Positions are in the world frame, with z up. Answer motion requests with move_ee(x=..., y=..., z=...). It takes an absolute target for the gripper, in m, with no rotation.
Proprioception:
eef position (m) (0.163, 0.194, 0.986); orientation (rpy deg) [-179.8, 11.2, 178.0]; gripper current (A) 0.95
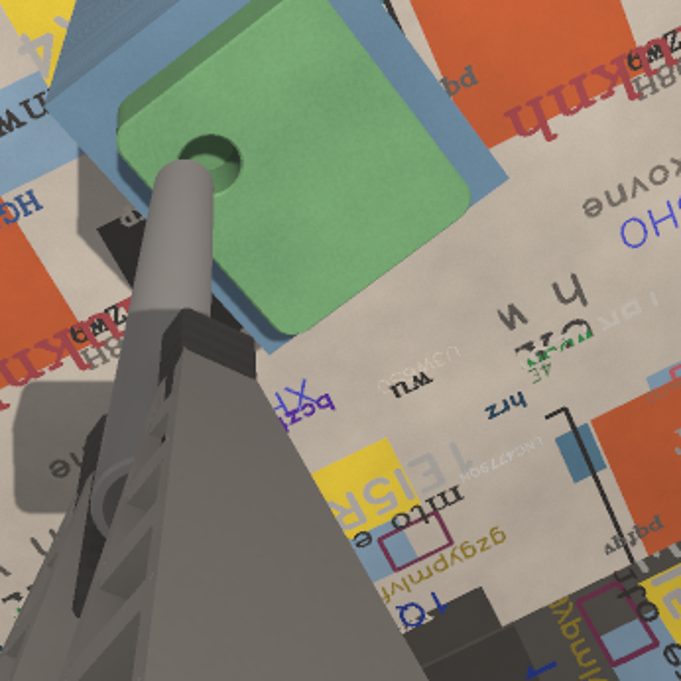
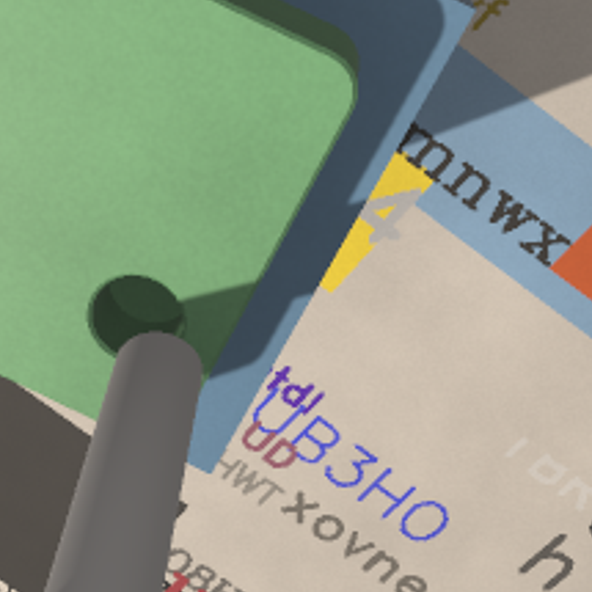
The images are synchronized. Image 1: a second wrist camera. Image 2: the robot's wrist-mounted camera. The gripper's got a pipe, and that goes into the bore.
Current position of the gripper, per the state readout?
(0.163, 0.194, 0.986)
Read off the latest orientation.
[-179.8, 11.2, 178.0]
